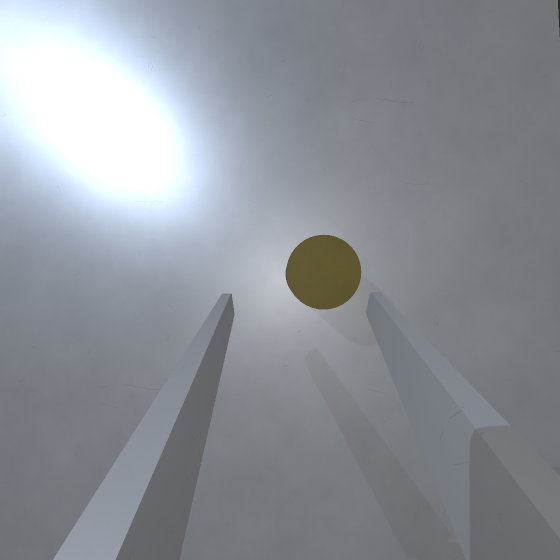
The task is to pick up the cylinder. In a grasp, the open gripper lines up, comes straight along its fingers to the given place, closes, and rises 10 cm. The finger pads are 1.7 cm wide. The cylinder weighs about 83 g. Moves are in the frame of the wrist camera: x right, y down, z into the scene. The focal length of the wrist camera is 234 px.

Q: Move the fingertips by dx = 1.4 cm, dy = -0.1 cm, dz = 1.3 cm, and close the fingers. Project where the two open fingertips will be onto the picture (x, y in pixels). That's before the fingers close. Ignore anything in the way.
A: (258, 300) and (382, 299)

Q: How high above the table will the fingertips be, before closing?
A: 5.1 cm

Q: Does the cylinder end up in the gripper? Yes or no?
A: No

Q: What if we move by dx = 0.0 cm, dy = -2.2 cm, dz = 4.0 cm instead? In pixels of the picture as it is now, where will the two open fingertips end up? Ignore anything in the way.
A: (243, 269) and (348, 268)
